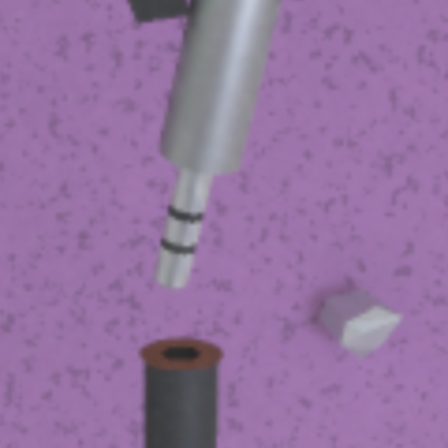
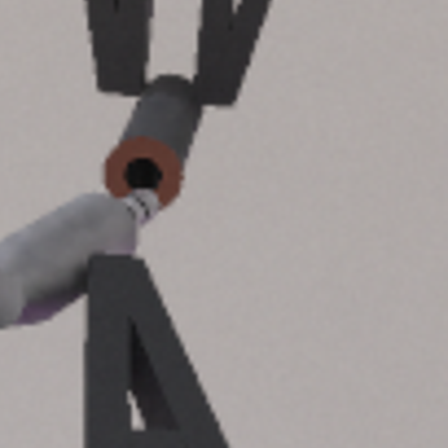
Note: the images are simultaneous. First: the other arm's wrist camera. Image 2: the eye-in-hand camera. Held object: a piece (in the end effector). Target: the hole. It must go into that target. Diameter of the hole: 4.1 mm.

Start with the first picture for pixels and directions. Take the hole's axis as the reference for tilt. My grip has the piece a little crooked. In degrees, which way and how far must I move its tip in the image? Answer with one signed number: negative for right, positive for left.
-12°
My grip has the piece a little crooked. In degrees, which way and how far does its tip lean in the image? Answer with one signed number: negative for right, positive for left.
12°
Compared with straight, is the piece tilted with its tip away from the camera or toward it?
It's tilted with its tip away from the camera.
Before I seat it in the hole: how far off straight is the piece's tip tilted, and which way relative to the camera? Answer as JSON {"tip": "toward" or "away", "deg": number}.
{"tip": "away", "deg": 7}
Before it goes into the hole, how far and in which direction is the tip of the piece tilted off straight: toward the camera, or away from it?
7° away from the camera
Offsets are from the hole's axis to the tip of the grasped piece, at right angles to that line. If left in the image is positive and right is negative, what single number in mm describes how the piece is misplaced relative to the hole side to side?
+1.2 mm
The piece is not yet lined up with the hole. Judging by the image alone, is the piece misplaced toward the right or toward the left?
Toward the left
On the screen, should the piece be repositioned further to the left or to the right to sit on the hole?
It should be repositioned further to the right.
